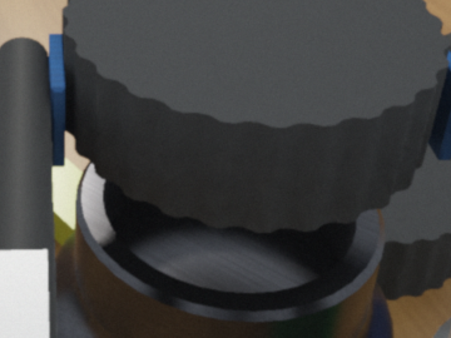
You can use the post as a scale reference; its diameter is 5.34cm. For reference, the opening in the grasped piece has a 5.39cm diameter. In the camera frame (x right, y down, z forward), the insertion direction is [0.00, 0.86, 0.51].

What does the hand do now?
It's lined up and straight, so push it straight on.
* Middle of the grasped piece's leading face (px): (238, 110)
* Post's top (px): (227, 199)
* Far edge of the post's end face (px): (237, 116)
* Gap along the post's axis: 19 mm
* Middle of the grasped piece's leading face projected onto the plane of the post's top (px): (227, 198)
